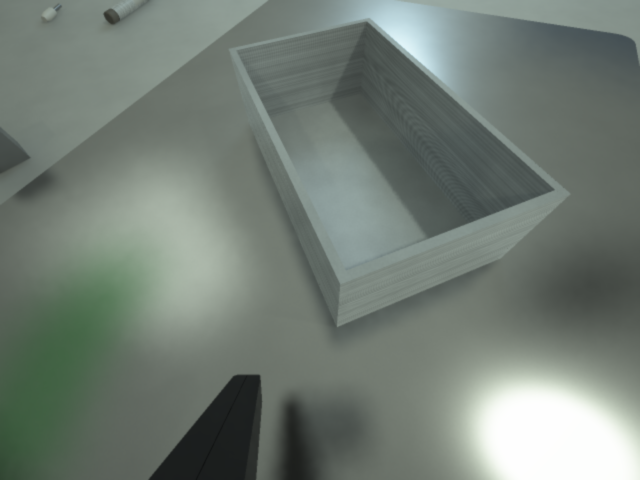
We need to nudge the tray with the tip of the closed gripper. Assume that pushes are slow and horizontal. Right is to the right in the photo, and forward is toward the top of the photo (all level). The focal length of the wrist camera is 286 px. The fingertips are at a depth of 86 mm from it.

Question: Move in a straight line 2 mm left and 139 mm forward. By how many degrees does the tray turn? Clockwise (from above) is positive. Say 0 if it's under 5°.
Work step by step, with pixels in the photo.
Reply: The push goes from (249, 384) to (278, 105).
In the photo, it goes mostly up.
The center of mass is at (354, 156). Projected to the push's height, it's at (359, 111).
The push's line passes left of the center of mass.
Pushing up, left of the center of mass, turns it clockwise.
Answer: 9

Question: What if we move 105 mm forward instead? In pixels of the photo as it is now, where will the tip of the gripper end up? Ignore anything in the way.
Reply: (276, 147)

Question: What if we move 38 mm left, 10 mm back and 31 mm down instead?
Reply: (166, 420)
